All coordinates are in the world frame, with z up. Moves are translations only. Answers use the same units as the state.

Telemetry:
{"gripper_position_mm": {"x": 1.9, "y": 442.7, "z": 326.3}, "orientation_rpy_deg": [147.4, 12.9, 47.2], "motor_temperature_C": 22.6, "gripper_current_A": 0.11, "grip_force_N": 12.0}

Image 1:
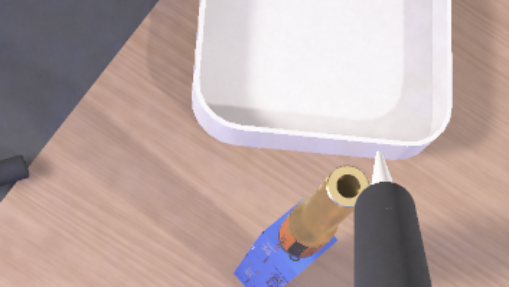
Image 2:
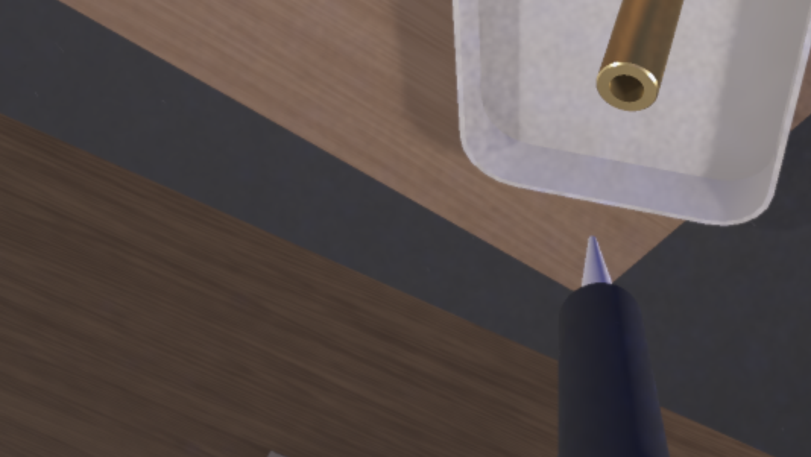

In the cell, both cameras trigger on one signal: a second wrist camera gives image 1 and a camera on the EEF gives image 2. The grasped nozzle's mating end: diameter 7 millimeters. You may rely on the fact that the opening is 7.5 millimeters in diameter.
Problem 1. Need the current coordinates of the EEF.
{"x": 1.9, "y": 442.7, "z": 326.3}

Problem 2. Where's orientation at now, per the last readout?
[147.4, 12.9, 47.2]

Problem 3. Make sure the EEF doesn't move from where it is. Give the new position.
{"x": 1.9, "y": 442.7, "z": 326.3}
